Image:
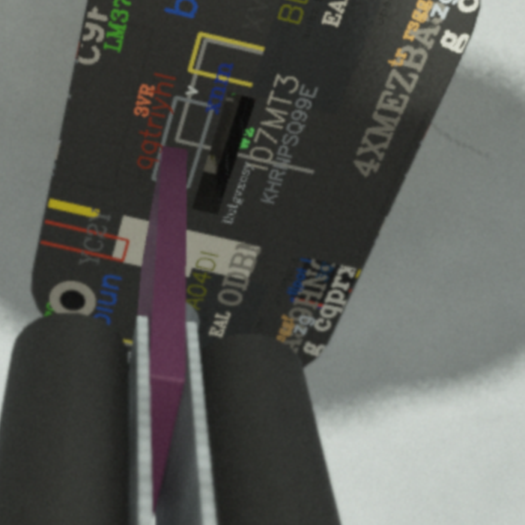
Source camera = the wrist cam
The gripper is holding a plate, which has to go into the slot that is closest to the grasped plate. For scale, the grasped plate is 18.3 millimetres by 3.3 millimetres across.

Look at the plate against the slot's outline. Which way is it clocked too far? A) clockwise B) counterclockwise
B

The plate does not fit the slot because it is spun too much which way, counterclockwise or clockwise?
counterclockwise

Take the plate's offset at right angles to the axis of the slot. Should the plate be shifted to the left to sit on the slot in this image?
No

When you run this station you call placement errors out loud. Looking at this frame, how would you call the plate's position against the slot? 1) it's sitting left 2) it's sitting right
1

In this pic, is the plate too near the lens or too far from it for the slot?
Too far

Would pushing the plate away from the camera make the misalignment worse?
Yes

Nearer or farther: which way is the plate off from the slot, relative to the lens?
Farther
